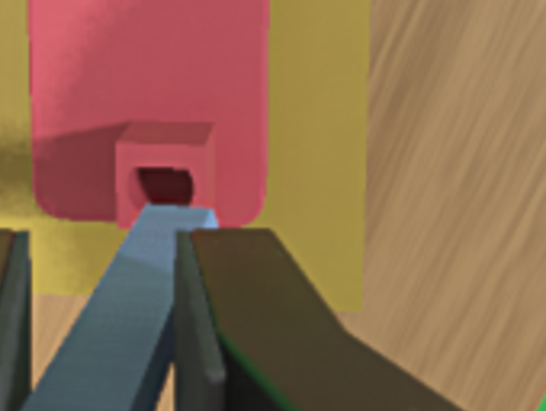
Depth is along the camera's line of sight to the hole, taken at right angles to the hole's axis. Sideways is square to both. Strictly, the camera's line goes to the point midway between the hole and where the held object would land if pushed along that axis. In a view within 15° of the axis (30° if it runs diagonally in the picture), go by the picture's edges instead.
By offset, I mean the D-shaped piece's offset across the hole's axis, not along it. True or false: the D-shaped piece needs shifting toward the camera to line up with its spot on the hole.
False
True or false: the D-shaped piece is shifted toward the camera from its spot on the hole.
True
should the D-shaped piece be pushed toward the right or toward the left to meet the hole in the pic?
toward the left
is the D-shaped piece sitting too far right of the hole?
yes
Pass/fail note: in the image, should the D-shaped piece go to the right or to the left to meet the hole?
To the left
